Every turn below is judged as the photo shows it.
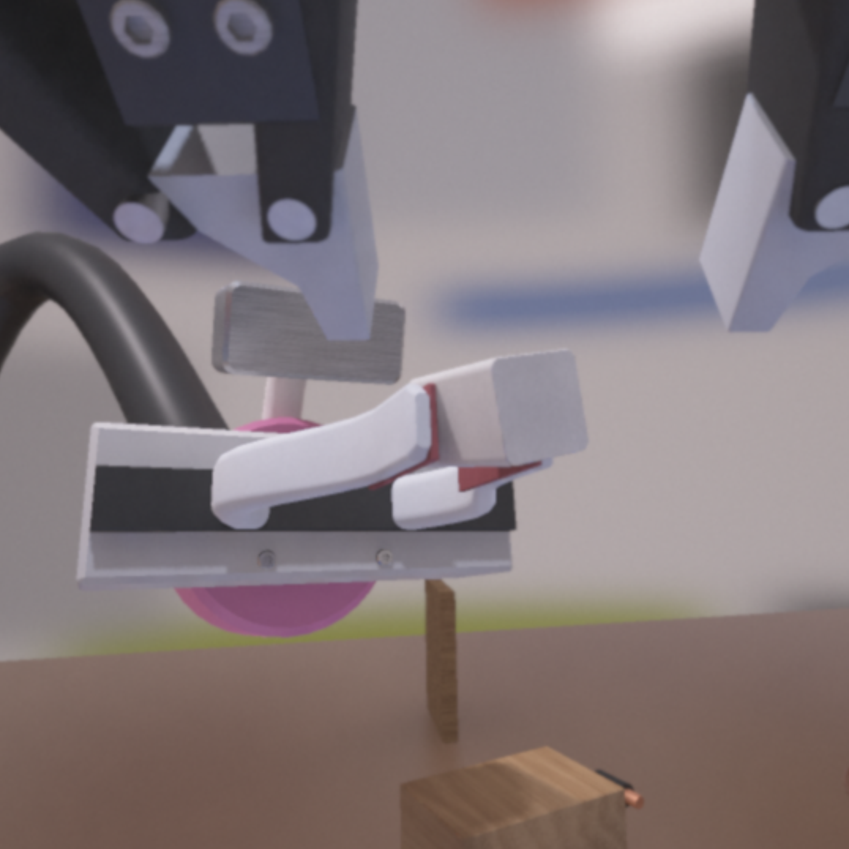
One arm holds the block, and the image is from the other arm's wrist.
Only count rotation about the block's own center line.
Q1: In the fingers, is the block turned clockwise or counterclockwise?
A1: Counterclockwise

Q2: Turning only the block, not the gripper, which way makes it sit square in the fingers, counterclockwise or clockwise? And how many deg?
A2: Clockwise, 13°
